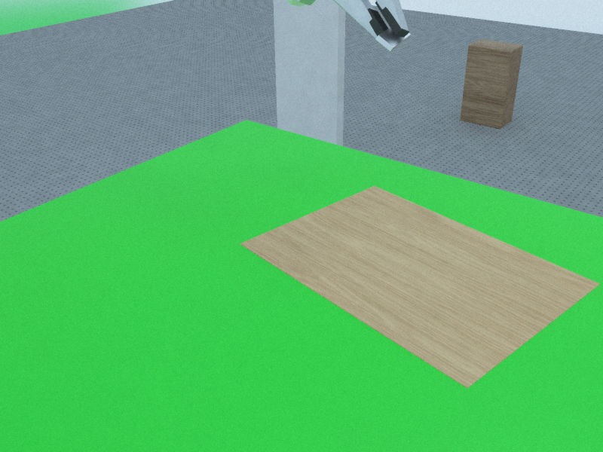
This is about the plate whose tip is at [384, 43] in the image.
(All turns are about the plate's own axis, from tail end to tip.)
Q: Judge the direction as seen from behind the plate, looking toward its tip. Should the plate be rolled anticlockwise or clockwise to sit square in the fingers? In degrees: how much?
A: Anticlockwise, 12 degrees
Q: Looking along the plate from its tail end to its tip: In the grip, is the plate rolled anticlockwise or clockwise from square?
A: Clockwise
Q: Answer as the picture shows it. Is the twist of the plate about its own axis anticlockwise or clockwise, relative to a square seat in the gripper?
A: Anticlockwise
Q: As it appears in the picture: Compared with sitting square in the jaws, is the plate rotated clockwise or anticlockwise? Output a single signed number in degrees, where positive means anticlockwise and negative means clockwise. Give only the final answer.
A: 12
